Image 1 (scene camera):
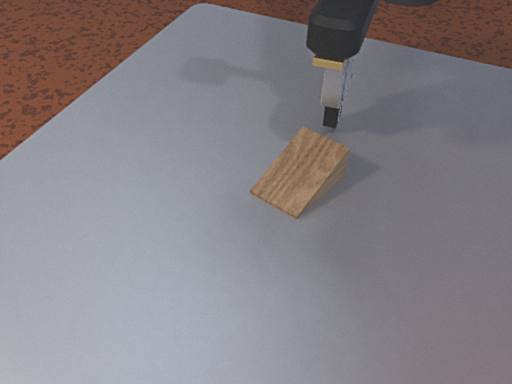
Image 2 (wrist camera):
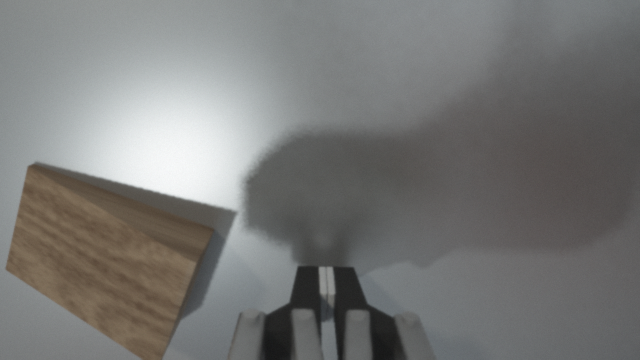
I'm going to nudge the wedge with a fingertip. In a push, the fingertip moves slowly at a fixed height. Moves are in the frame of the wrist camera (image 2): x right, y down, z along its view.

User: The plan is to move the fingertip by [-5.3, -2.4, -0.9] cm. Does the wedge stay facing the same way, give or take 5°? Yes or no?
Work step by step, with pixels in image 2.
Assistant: The push goes from [325, 280] to [172, 216].
In image 2, it goes mostly left.
The center of mass is at [124, 267].
The push's line passes above the center of mass.
Pushing left, above the center of mass, turns it counterclockwise.
Answer: No

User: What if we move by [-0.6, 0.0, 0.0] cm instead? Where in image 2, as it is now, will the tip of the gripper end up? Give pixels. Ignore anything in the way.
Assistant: [309, 280]
